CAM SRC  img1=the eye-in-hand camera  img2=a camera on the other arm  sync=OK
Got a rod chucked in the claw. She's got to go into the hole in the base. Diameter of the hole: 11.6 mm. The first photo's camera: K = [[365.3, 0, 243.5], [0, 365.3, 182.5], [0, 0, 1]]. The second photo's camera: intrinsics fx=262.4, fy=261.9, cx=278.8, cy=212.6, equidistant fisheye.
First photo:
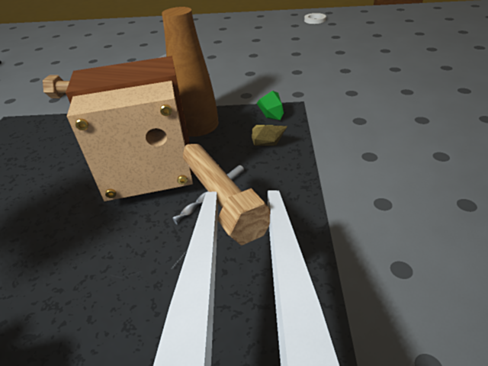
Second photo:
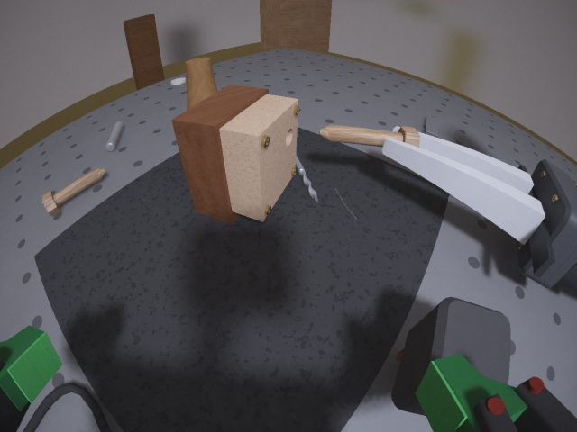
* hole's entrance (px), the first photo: (156,137)
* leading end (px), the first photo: (188,147)
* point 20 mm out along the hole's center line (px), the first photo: (157,158)
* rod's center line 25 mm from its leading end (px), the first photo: (208,172)
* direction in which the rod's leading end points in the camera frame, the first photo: [-0.50, -0.53, 0.68]
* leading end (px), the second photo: (319,132)
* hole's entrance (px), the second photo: (289,137)
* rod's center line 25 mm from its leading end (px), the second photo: (357,135)
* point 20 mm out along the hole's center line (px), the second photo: (320,144)
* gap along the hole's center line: 15.1 mm
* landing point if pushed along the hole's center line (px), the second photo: (298,127)
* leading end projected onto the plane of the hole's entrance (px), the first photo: (185,132)
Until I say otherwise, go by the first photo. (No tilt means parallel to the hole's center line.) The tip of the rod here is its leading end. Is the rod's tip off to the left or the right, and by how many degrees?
The left, 17°
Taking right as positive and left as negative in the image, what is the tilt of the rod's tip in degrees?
-17°
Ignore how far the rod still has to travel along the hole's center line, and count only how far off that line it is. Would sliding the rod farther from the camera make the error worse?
No
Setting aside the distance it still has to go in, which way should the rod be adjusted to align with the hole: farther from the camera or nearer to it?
Farther
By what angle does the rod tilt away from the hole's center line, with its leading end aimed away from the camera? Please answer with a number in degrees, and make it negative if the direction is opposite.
2
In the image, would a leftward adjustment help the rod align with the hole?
Yes
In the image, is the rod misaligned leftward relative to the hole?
No
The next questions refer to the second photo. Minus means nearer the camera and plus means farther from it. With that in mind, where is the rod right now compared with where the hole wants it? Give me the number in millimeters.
+14.1 mm
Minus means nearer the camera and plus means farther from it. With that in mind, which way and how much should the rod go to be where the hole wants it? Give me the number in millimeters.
-14.1 mm
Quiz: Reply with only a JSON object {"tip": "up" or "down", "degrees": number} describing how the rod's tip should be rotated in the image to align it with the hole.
{"tip": "up", "degrees": 9}
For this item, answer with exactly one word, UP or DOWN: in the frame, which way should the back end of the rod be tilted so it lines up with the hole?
DOWN
